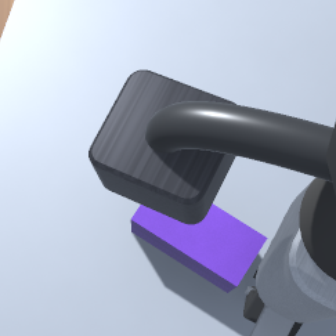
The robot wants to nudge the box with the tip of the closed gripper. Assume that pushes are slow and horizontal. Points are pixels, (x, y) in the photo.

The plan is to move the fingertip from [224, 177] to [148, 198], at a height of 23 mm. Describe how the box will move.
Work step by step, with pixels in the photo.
In the photo, it goes mostly left.
The center of mass is at [196, 234].
The push's line passes above the center of mass.
Pushing left, above the center of mass, turns it counterclockwise.
Answer: It slides, and turns counterclockwise by about 30° (seen from above).
